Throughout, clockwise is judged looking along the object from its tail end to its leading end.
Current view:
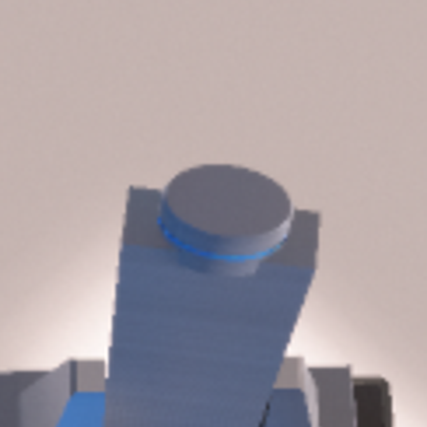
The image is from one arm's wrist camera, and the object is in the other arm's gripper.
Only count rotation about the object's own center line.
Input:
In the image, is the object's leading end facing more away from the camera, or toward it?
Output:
Toward
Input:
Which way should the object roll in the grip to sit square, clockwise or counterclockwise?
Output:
Clockwise
